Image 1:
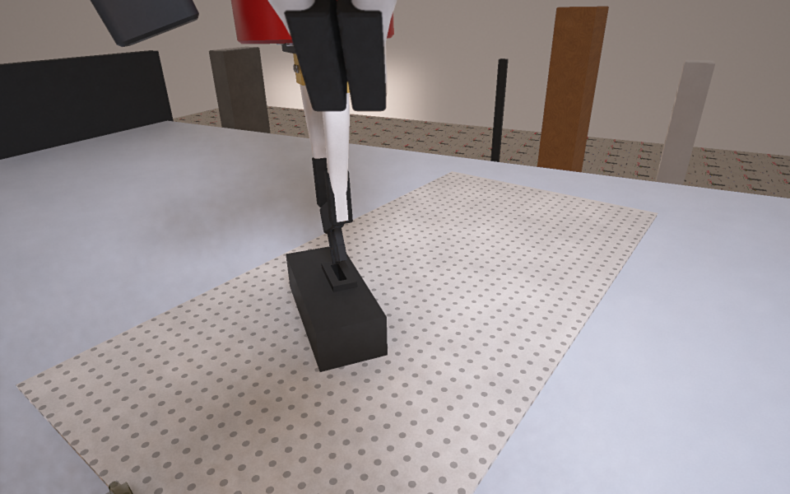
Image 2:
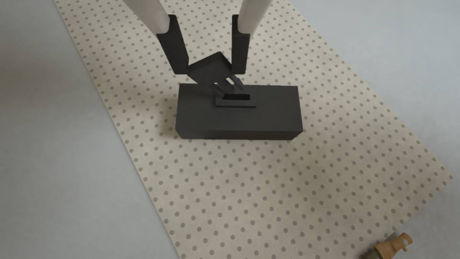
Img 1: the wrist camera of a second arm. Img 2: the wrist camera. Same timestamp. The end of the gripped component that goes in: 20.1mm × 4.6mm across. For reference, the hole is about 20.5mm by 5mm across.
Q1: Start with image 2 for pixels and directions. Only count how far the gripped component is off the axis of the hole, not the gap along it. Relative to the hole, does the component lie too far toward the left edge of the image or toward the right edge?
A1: It lies too far toward the left edge.
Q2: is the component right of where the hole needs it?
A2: no
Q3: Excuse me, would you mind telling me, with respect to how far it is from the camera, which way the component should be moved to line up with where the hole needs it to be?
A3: Nearer the camera
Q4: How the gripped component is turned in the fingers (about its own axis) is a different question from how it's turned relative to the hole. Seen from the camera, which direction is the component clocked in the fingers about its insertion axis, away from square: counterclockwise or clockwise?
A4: counterclockwise
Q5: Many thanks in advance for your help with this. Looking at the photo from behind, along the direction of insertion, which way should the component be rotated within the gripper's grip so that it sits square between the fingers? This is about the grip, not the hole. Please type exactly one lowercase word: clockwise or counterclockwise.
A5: clockwise
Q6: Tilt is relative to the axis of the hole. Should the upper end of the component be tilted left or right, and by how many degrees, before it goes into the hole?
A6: Right, 31 degrees
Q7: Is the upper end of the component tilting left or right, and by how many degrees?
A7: Left, 31 degrees
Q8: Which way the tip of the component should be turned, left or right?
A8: It should be turned to the left.
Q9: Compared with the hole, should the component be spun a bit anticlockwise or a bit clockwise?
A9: clockwise
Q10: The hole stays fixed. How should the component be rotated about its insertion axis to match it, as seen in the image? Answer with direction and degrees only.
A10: clockwise 4 degrees
